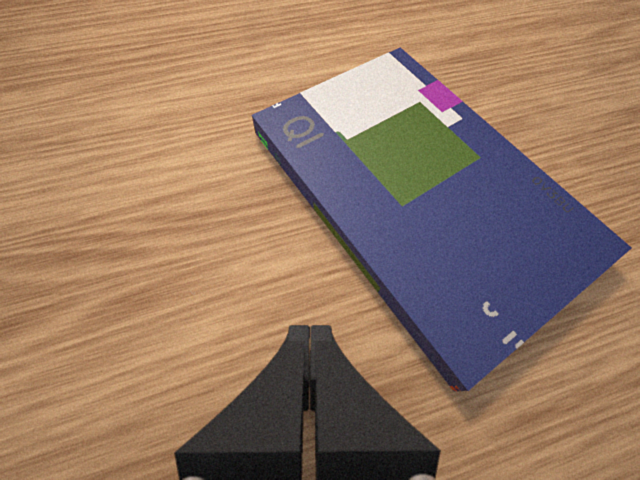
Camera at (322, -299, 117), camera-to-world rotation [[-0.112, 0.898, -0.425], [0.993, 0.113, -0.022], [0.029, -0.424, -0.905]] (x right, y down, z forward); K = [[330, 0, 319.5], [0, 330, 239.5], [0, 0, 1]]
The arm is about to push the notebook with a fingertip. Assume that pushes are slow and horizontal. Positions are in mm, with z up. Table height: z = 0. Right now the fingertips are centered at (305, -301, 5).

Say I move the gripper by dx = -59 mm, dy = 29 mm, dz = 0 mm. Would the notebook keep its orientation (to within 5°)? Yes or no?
Yes

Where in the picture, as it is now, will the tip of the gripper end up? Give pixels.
(400, 197)
